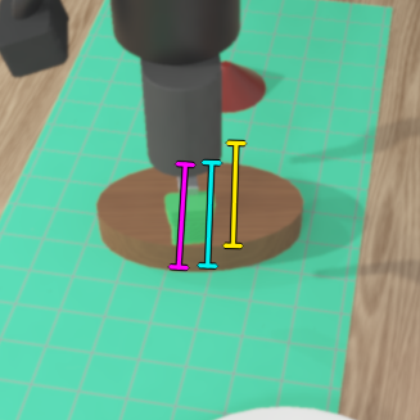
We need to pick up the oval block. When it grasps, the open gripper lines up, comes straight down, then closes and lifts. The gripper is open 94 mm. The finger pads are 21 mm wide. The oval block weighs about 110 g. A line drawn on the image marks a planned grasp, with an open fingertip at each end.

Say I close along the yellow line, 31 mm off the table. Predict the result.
The fingers miss it, and close on air.
